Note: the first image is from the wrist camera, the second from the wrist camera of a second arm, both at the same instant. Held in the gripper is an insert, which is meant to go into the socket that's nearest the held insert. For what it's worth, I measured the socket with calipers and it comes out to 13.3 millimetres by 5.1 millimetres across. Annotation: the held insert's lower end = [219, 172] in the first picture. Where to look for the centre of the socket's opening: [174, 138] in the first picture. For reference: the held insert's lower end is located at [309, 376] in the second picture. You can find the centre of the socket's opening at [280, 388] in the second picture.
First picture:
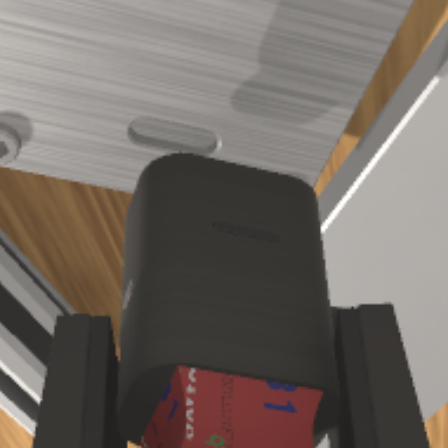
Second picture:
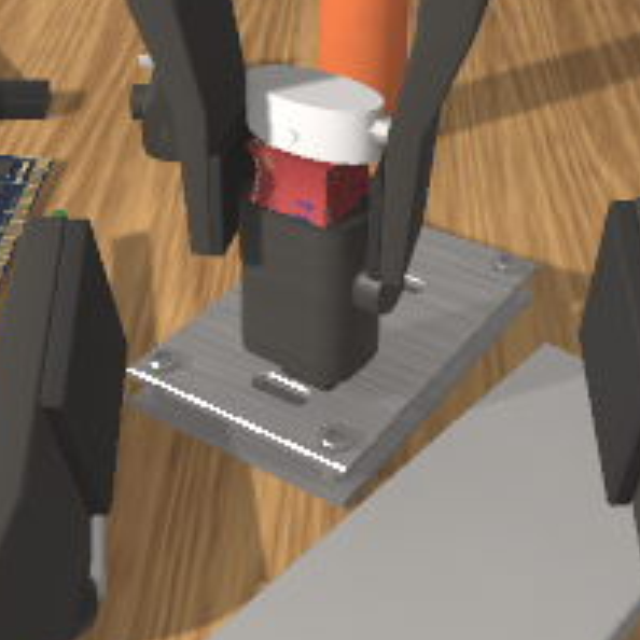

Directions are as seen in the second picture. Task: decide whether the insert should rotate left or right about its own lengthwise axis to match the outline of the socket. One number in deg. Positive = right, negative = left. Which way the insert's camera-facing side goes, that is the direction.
1

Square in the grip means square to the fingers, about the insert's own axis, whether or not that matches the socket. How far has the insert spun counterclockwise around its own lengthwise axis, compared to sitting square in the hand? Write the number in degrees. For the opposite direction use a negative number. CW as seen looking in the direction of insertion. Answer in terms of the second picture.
-20

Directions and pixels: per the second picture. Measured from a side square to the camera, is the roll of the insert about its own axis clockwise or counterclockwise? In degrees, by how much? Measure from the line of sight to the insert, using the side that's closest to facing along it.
34 degrees clockwise

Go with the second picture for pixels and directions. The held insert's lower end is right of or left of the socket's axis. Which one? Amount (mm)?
5.7 mm right

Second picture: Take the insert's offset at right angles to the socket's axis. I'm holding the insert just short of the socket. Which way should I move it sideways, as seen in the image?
Left.

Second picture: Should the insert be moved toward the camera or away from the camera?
away from the camera

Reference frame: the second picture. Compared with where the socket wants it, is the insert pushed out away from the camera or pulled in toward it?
Pulled in
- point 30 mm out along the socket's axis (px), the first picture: [173, 295]
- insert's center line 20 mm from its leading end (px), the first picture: [222, 277]
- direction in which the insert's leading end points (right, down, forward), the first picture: [0.01, -0.79, 0.61]
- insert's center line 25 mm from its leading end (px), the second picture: [311, 271]
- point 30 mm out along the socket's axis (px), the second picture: [280, 265]
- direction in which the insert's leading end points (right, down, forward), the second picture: [0.00, 0.85, 0.53]
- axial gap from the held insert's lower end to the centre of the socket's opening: 5.8 mm
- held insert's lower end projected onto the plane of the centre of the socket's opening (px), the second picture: [308, 399]
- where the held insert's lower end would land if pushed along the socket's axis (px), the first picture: [218, 145]

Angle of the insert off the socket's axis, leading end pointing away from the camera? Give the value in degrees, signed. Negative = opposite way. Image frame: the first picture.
0

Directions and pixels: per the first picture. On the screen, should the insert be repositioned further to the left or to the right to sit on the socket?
It should be repositioned further to the left.
